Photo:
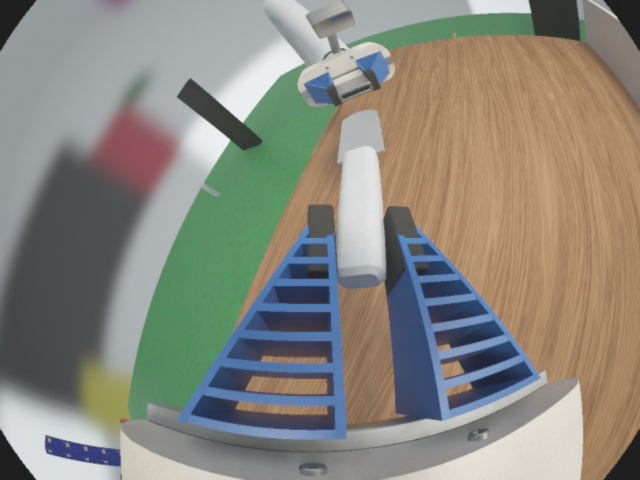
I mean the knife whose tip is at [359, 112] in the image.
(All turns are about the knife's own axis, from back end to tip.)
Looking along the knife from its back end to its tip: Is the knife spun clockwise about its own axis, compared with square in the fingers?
no
